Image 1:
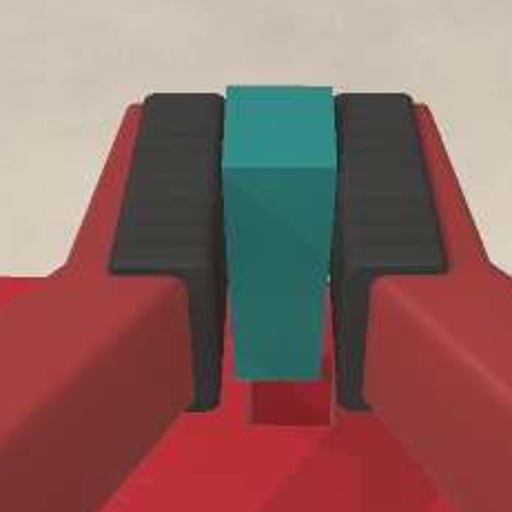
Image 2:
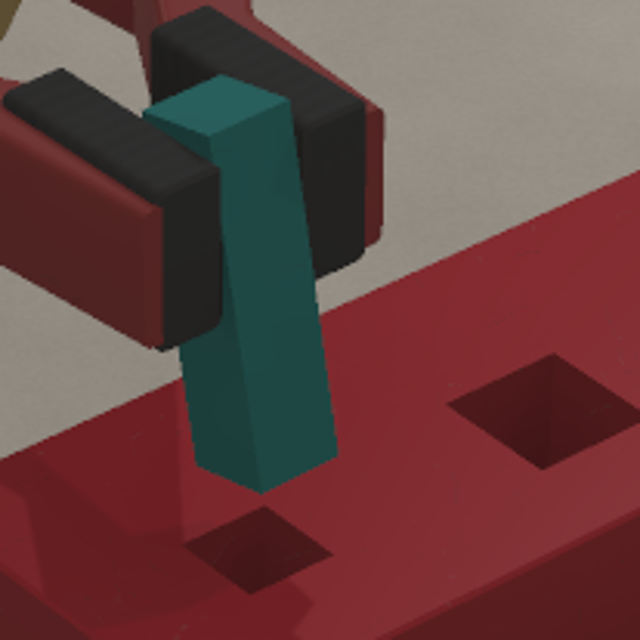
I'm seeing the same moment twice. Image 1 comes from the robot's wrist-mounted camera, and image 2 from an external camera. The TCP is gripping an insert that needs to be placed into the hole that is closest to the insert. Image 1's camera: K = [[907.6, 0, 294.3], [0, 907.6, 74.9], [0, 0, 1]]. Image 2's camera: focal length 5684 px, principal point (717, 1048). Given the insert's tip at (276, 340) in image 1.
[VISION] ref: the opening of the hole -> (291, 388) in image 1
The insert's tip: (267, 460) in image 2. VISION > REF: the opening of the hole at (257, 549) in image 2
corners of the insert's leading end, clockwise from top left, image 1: (236, 303), (317, 303), (320, 379), (233, 379)
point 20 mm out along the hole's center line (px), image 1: (292, 275)
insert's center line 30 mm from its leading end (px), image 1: (278, 183)
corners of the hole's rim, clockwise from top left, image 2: (180, 544), (264, 505), (334, 554), (250, 595)
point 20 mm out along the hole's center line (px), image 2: (257, 384)
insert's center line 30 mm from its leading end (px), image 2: (227, 185)
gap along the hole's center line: 10 mm
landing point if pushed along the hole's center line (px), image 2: (267, 539)
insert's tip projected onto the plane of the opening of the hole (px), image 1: (277, 392)
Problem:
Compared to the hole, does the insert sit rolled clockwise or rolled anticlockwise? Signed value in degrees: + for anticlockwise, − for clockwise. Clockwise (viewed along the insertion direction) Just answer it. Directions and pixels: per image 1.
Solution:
1
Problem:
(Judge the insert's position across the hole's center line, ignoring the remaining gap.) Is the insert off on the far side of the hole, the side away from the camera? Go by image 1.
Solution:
No
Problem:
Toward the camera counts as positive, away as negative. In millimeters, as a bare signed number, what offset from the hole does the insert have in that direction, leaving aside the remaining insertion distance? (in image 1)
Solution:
1
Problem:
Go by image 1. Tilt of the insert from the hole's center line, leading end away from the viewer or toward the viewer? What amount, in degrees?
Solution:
away, 11°
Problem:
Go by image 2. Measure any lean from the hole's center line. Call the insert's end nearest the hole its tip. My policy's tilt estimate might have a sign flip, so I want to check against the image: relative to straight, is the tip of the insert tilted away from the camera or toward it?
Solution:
The tip is tilted toward the camera.
